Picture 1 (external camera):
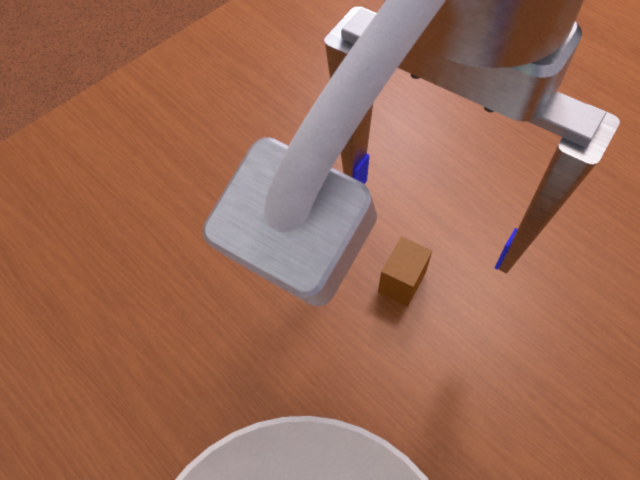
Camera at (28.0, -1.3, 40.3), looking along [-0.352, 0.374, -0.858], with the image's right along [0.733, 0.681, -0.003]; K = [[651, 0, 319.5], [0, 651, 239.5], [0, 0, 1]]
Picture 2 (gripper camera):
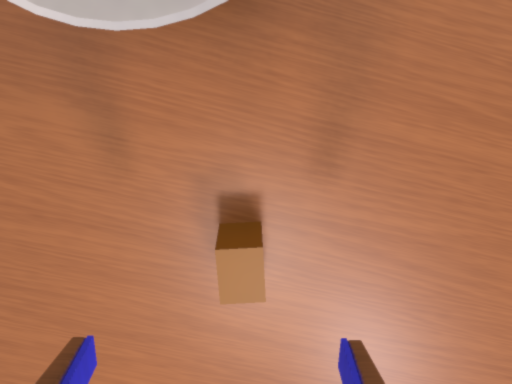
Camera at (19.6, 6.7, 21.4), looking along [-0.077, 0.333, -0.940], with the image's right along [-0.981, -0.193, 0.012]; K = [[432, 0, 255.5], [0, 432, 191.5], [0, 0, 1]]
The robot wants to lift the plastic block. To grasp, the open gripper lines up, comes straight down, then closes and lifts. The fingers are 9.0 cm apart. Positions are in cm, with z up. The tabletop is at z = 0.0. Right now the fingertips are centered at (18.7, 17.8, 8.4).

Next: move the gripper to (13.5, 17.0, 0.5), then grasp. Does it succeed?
No

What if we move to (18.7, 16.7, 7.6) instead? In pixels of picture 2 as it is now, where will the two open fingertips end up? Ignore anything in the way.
(104, 312) and (342, 314)

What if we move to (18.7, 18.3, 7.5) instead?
(102, 344) and (331, 346)

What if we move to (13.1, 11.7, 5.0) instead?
(272, 192) and (492, 196)

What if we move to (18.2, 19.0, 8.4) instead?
(107, 376) and (344, 378)

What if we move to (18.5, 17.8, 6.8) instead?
(114, 323) and (336, 325)
